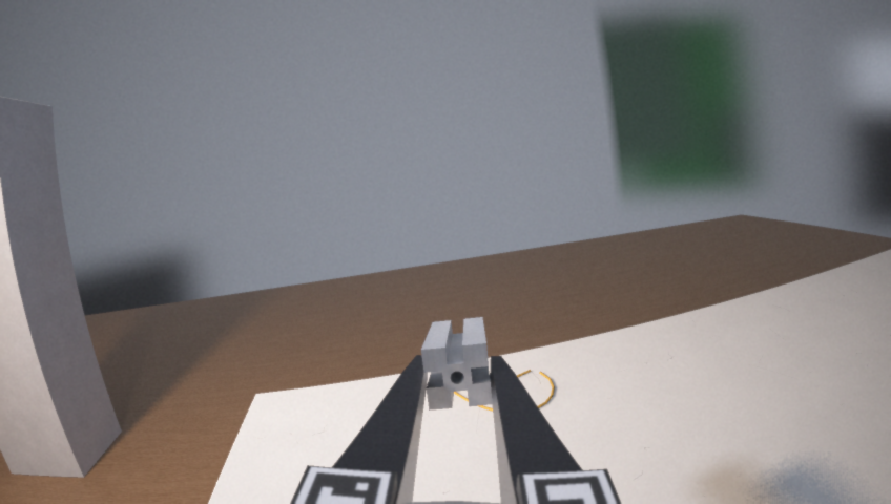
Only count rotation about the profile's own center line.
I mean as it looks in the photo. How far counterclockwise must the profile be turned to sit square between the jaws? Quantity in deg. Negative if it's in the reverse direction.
-7
